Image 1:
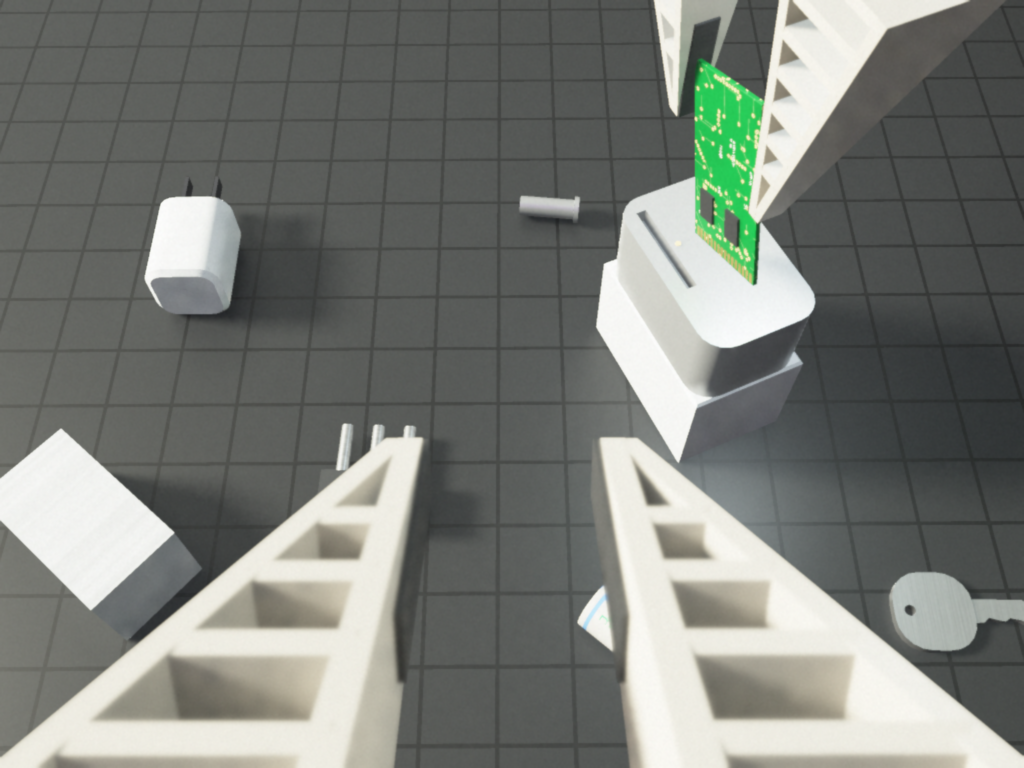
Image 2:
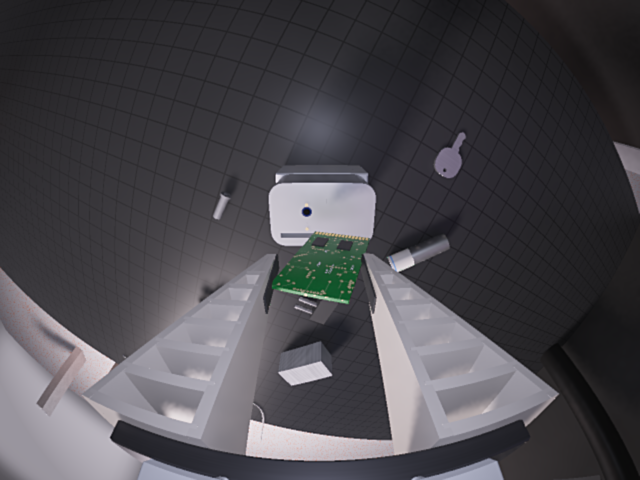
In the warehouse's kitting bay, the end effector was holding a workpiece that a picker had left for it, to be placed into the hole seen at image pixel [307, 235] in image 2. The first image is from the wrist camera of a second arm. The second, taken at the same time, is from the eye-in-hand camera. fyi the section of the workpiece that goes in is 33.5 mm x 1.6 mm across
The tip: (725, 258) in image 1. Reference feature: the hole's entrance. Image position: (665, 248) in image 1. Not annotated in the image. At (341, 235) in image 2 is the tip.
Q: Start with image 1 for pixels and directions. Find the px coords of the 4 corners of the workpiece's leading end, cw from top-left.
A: (695, 233), (699, 231), (757, 284), (752, 286)

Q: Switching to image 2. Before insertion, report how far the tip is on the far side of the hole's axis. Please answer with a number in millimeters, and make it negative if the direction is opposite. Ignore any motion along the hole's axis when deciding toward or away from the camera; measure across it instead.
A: -6

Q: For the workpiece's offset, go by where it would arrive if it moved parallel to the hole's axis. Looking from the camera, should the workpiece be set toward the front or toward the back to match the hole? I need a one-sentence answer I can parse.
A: It should be set toward the back.

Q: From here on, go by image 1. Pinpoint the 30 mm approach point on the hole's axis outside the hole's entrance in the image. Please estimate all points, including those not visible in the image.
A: (678, 188)

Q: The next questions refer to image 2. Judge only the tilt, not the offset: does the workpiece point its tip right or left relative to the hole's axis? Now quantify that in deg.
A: 18° right

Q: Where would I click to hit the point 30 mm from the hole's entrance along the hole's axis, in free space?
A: (304, 257)

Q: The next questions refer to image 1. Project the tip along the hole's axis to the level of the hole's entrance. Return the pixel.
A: (716, 288)

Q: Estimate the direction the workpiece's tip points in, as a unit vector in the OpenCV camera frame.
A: [0.13, 0.72, 0.68]

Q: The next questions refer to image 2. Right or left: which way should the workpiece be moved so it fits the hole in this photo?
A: left

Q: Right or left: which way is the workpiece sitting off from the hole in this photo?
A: right

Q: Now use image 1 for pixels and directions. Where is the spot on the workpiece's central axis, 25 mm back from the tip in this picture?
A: (726, 190)

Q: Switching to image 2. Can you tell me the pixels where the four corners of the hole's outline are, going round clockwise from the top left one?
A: (280, 232), (334, 232), (334, 238), (280, 238)

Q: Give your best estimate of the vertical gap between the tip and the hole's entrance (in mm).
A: 16

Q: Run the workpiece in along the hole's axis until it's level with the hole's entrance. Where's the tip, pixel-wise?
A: (339, 225)

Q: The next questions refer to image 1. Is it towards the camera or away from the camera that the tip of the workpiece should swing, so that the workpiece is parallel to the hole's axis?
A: away

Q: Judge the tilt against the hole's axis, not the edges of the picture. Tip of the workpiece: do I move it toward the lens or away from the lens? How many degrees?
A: Away from the lens, 14°
